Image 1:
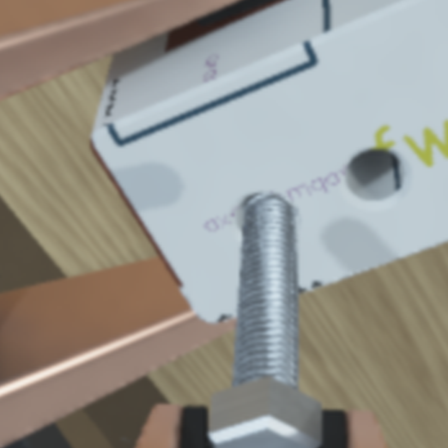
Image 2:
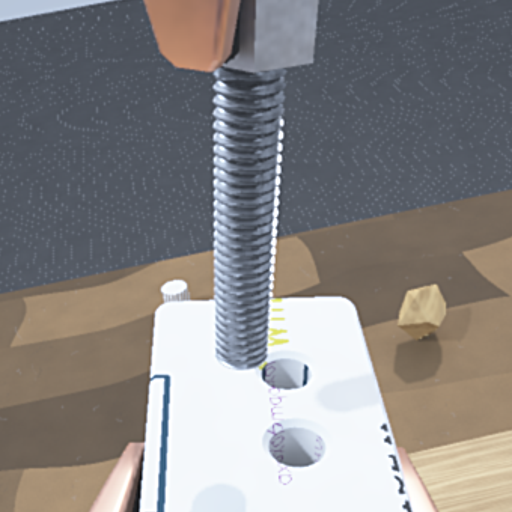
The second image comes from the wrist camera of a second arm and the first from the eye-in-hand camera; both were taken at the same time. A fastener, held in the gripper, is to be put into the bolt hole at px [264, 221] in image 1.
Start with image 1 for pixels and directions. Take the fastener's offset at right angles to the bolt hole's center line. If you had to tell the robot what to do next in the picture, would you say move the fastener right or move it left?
I'd say move it left.

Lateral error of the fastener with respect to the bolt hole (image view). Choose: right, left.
Right

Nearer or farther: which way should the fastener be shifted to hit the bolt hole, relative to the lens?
Farther

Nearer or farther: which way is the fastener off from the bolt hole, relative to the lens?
Nearer

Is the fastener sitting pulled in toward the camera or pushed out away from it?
Pulled in toward the camera, 7.4 mm.

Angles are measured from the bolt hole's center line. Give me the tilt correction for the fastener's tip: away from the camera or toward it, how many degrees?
Away from the camera, 2.2°

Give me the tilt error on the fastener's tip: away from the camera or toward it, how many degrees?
Toward the camera, 2.2°
